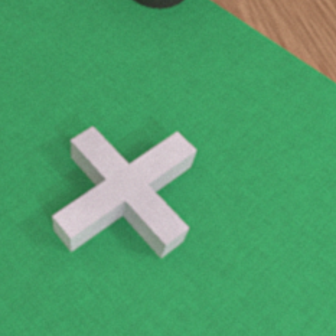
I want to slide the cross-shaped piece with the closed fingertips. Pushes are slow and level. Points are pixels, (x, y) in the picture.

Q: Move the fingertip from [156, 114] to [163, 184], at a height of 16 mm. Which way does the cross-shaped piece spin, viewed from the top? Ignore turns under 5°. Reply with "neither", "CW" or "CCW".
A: CW
